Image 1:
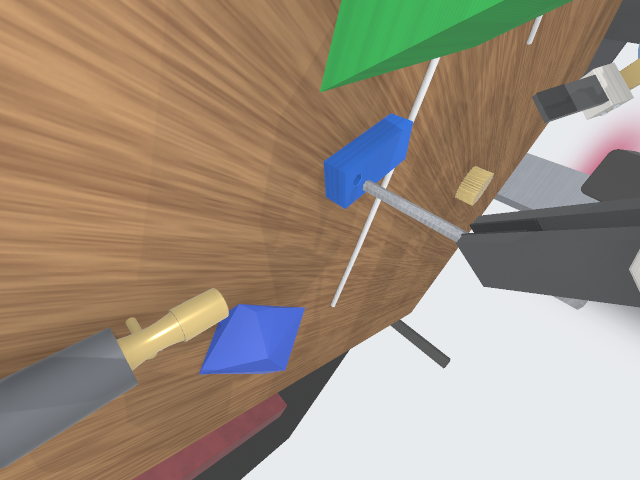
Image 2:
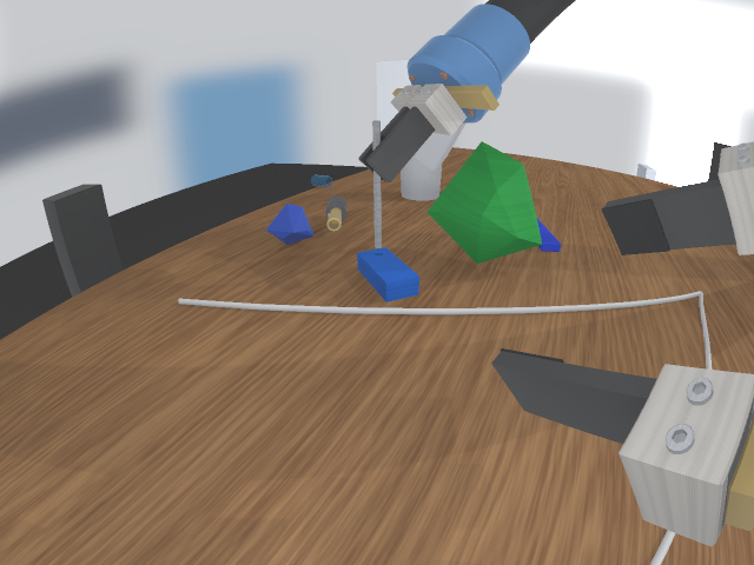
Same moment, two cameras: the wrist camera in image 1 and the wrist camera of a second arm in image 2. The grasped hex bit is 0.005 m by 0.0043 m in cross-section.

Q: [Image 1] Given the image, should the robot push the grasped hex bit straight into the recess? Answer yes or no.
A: Yes. It's lined up and straight, so guide it straight in.

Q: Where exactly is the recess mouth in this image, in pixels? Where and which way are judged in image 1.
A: (357, 180)

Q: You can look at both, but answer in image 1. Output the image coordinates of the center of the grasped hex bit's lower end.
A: (365, 184)

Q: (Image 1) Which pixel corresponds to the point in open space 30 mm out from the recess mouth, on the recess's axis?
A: (418, 213)

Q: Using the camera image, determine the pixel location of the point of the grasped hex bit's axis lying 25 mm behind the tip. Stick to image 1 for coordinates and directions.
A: (417, 212)

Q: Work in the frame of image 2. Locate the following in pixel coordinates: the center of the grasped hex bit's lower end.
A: (378, 247)

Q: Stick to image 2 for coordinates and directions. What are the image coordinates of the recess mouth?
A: (378, 253)

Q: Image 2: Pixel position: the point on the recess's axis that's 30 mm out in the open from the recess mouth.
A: (377, 209)

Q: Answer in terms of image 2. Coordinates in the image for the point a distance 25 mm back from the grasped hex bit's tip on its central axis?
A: (377, 210)

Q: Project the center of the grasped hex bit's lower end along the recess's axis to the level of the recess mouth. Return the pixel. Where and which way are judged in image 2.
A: (378, 253)

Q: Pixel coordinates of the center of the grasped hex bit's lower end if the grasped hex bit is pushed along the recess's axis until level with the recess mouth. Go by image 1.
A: (357, 180)
